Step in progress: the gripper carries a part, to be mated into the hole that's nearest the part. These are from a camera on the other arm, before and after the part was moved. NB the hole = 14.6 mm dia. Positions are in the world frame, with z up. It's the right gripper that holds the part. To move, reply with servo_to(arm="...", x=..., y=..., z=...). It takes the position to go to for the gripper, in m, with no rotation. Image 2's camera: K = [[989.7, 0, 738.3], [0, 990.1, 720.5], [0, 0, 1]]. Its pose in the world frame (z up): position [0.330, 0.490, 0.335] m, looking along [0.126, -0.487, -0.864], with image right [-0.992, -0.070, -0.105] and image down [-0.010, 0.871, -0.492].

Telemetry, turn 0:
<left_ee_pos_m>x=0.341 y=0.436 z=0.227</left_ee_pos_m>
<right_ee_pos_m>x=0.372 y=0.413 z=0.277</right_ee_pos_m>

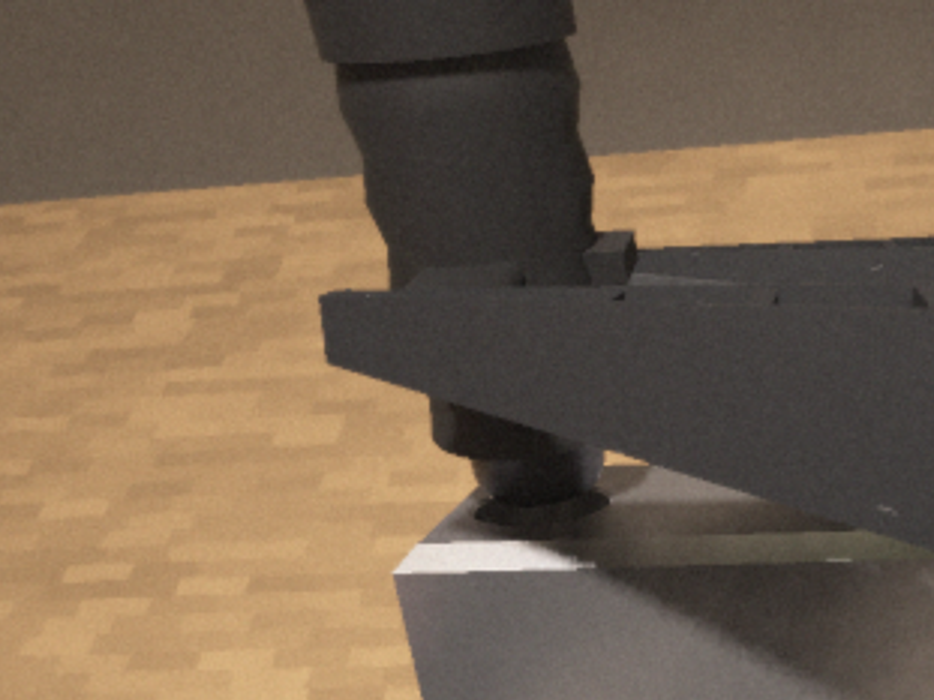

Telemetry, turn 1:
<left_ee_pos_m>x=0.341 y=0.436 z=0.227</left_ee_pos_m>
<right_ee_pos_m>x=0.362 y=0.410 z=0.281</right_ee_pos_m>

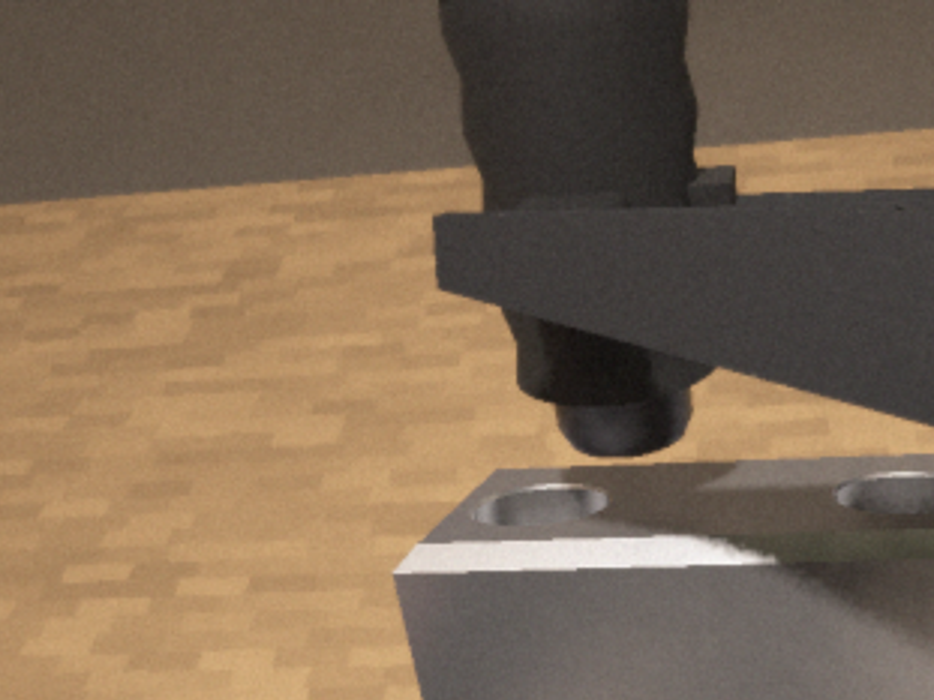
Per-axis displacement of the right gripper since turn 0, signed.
x=-0.010 y=-0.003 z=0.004
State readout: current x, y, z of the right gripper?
x=0.362 y=0.410 z=0.281
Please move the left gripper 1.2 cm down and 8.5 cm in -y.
servo_to(arm="left", x=0.341, y=0.351, z=0.215)
